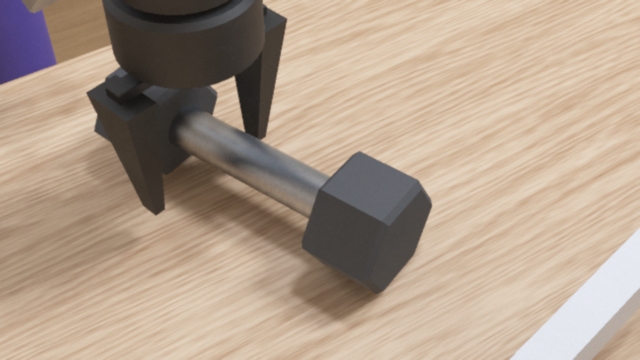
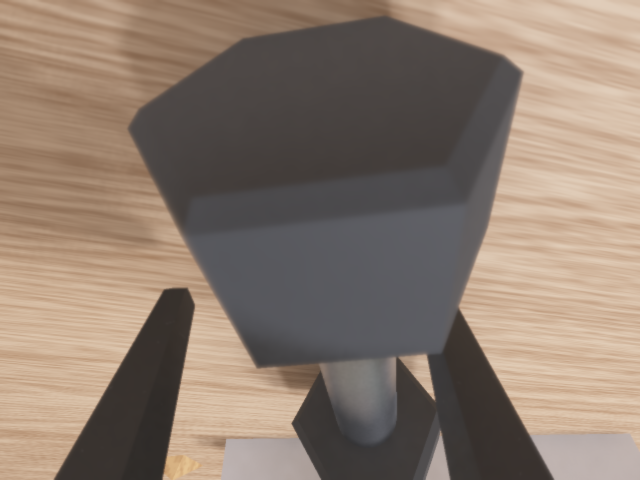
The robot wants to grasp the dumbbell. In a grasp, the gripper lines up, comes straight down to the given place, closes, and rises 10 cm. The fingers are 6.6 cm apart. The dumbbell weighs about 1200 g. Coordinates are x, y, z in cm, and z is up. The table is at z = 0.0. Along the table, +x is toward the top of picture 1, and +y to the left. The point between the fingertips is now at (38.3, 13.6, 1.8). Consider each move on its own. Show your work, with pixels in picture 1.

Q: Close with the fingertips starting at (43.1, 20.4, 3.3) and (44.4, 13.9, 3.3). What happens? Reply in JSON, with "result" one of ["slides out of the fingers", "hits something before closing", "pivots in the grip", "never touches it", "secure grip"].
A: Open fingertips: (89, 89) and (208, 74)
Their height above the table: 3.3 cm
Way in: clear.
The fingers overlap it by 2.1 cm from their tips.
They meet a corner or a slope.
That's too steep for friction to hold.
Answer: {"result": "slides out of the fingers"}

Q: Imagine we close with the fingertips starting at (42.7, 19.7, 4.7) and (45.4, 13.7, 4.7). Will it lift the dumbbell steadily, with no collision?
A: Open fingertips: (95, 75) and (211, 44)
Their height above the table: 4.7 cm
Way in: clear.
The fingers overlap it by 0.8 cm from their tips.
They meet a corner or a slope.
That's too steep for friction to hold.
Answer: No

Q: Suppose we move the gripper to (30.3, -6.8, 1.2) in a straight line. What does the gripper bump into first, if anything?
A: Path of the gripper's tip: (206, 171) to (624, 301)
Height above the table: 1.8 cm to 1.2 cm
After 7.5 cm, a finger hits the dumbbell at (302, 241).
Answer: The dumbbell
